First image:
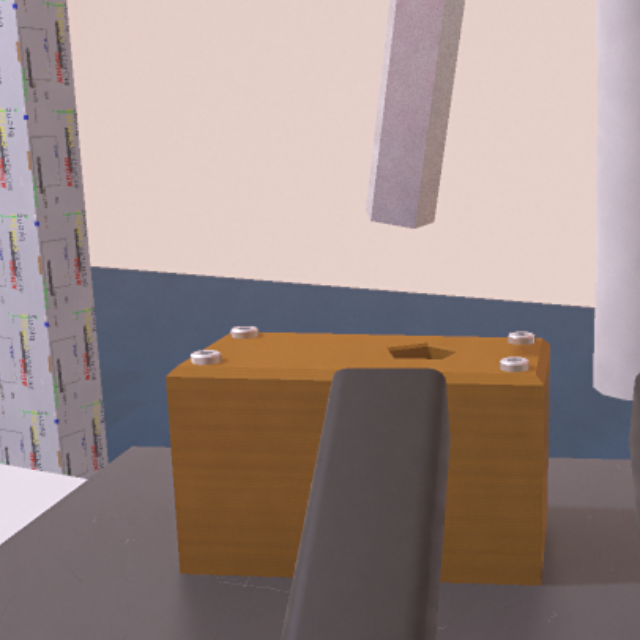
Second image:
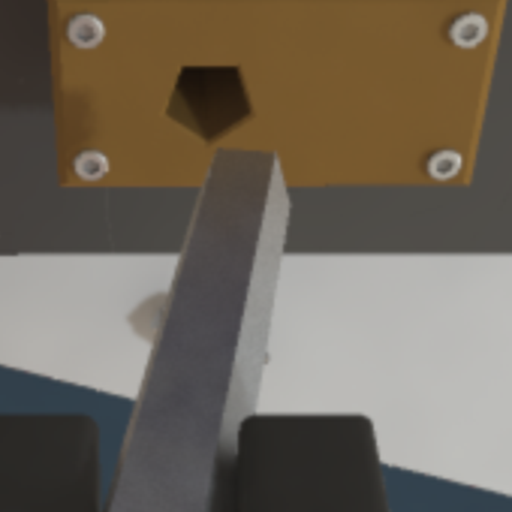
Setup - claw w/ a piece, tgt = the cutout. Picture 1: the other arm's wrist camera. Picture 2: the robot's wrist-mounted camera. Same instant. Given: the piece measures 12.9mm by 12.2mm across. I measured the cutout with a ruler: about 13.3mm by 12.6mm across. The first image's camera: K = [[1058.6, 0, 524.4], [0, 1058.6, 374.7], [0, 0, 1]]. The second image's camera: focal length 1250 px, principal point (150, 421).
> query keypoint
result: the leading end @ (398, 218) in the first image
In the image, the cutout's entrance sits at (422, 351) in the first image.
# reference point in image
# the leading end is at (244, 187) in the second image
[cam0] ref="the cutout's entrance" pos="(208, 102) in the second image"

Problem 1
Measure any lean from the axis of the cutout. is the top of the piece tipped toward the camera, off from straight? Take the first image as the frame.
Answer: yes
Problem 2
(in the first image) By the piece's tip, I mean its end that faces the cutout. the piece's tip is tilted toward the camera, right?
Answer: no
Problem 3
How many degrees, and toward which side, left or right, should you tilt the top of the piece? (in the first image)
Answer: 8 degrees, left
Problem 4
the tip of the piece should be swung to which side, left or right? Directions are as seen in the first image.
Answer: right
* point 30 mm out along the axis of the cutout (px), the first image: (420, 190)
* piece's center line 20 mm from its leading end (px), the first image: (412, 108)
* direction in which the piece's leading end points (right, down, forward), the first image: [-0.17, 0.92, 0.36]
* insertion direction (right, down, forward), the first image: [-0.01, 0.97, 0.24]
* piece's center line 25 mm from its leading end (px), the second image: (223, 276)
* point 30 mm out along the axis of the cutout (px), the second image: (215, 212)
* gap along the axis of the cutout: 25.0 mm
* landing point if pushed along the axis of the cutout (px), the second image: (235, 98)
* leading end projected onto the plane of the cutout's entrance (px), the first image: (400, 351)
